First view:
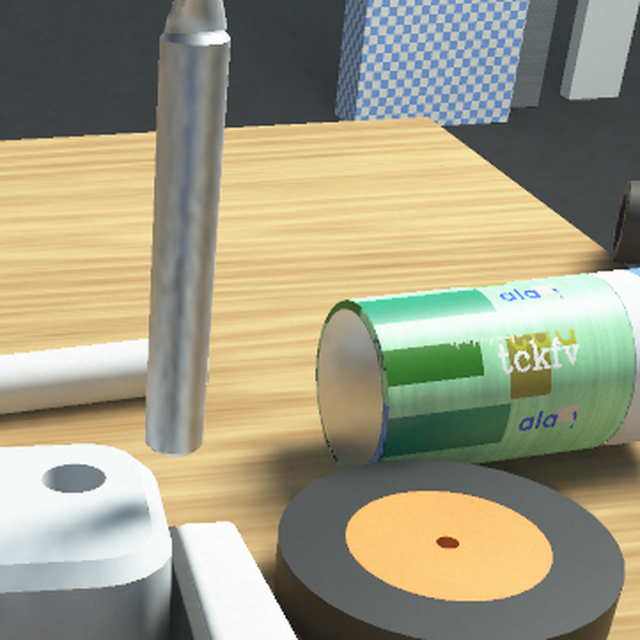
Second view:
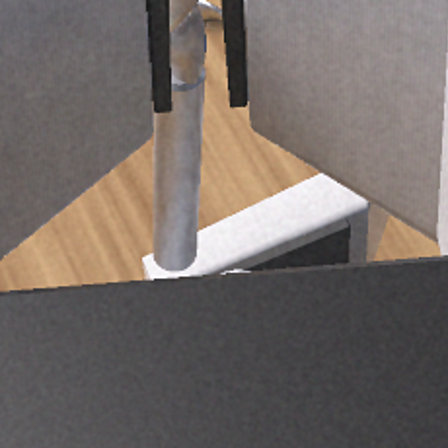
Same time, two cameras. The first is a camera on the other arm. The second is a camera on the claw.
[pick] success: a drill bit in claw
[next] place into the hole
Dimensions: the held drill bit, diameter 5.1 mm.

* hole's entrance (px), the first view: (73, 478)
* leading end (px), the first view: (173, 445)
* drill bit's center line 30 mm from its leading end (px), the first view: (193, 79)
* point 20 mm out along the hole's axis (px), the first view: (67, 263)
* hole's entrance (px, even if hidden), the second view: (162, 357)
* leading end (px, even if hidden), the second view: (174, 254)
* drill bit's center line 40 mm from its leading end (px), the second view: (181, 23)
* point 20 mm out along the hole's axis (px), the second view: (158, 265)
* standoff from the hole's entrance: 5.1 mm
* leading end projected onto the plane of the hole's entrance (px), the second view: (175, 277)
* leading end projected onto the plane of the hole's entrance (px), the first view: (172, 497)
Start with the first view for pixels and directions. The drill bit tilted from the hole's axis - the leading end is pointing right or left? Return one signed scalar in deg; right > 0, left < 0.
-2
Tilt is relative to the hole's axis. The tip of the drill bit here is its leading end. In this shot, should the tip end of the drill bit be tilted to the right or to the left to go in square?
It should be tilted to the right.
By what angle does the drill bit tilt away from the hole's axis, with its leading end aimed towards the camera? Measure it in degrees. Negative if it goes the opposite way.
-2
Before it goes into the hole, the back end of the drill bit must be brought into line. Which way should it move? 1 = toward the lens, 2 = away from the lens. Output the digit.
2
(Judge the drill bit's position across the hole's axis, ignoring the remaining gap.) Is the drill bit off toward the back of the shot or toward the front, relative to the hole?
Toward the front
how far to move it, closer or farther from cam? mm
farther, 3.9 mm
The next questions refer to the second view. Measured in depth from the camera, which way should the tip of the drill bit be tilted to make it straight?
Away from the camera
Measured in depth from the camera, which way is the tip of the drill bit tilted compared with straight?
Toward the camera
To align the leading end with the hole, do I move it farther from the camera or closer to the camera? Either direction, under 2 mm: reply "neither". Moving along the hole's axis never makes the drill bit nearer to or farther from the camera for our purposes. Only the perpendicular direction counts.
closer
